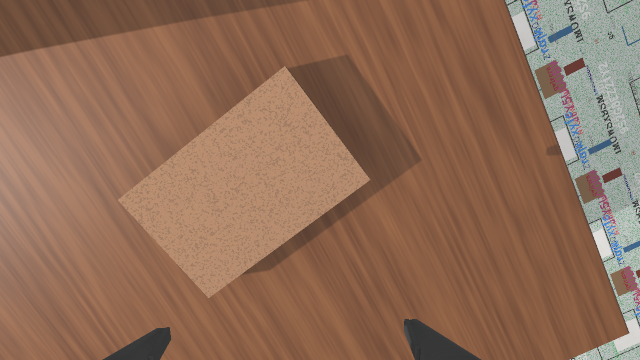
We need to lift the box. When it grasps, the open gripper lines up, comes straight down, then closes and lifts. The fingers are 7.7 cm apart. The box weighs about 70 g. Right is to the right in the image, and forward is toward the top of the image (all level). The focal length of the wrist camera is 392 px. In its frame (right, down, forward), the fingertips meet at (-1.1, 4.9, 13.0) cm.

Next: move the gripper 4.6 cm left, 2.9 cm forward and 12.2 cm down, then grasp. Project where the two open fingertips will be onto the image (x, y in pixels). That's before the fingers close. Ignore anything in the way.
(160, 170) and (285, 166)

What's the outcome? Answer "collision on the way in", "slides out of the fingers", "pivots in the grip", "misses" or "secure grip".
collision on the way in
